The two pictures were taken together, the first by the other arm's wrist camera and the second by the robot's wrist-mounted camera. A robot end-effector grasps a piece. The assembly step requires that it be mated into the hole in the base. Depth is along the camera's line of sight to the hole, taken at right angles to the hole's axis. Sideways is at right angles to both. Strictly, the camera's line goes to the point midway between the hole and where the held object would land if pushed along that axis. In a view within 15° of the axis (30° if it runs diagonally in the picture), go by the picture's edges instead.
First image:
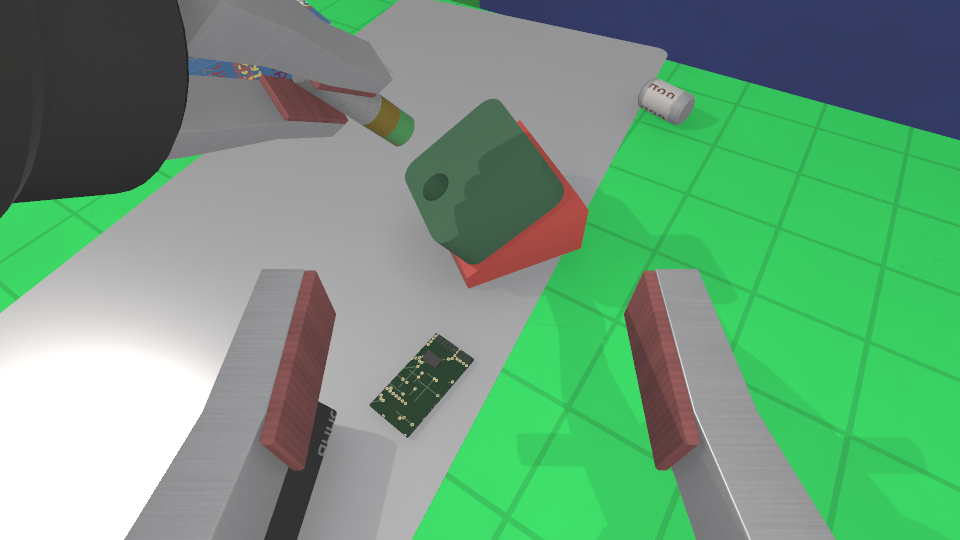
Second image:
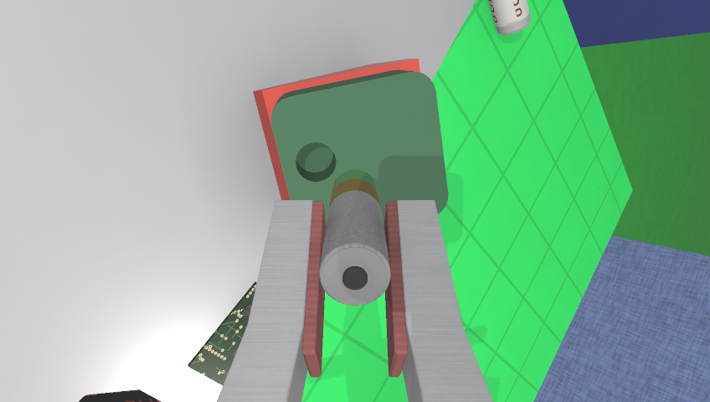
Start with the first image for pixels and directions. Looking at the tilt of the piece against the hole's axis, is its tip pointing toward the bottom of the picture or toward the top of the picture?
Up
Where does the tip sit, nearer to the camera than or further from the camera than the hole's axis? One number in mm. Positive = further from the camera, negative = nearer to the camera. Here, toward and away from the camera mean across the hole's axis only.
-5
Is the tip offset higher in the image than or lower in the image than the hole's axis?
Higher
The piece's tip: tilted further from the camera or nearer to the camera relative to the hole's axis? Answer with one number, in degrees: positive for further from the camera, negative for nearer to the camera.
-1
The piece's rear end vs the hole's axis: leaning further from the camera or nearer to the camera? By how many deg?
Further, 1°
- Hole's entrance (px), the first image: (435, 186)
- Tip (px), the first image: (403, 131)
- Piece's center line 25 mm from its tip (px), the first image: (358, 101)
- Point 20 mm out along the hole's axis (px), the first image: (411, 166)
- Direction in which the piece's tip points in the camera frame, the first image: [0.59, 0.26, 0.77]
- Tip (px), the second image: (355, 191)
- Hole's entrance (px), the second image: (316, 162)
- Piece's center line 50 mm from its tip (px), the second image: (355, 276)
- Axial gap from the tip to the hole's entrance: 39 mm
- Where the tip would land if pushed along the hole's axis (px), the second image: (342, 162)
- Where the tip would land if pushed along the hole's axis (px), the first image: (452, 177)
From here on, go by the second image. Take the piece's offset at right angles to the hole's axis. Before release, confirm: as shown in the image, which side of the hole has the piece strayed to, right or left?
Right
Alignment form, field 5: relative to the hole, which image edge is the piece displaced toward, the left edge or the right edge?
Right edge
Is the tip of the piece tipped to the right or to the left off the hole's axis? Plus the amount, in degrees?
Right, 7°
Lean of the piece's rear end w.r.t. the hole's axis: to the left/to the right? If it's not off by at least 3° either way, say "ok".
Left
